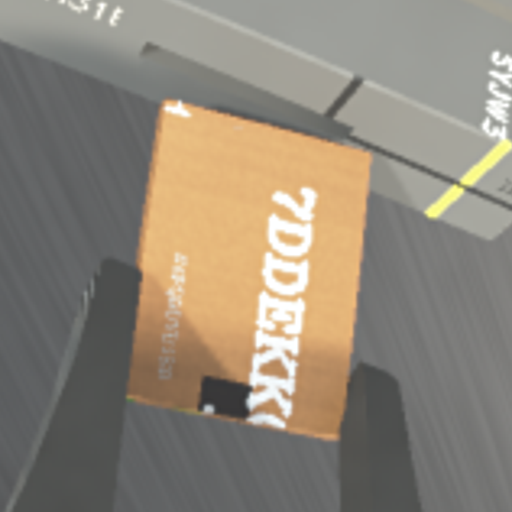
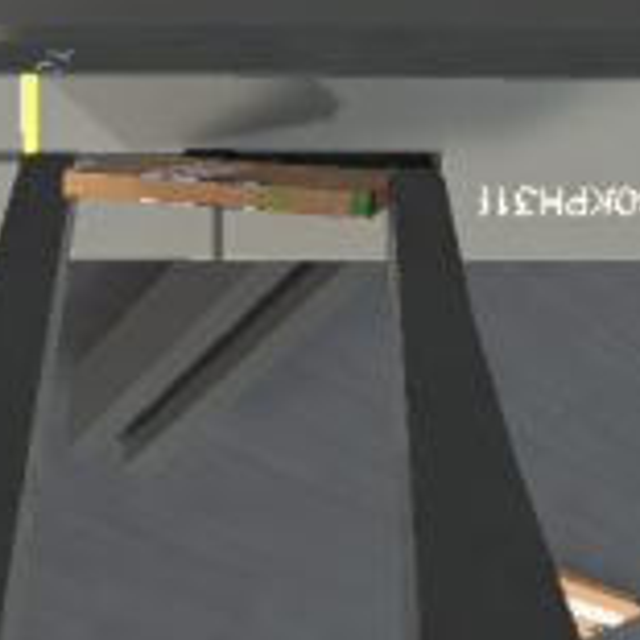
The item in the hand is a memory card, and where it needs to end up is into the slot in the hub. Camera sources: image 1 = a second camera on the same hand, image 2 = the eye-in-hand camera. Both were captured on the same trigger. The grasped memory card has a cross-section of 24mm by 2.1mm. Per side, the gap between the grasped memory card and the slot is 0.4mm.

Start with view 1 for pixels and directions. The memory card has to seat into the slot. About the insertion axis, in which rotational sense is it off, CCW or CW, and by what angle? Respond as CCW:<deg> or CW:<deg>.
CW:2.3

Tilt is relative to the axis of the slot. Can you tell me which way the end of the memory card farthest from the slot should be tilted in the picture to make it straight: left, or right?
Left

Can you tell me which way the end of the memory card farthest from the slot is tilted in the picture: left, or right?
Right

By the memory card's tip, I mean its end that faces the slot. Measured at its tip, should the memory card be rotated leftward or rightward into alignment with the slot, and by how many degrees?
Rightward, 6.9°

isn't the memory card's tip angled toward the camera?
yes

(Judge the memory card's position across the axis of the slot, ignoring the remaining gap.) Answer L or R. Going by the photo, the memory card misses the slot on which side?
R

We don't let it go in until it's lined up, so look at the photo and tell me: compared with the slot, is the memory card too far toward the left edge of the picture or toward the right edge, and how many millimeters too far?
Toward the right edge, 3.1 mm

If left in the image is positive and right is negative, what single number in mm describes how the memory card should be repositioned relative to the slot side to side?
+3.1 mm
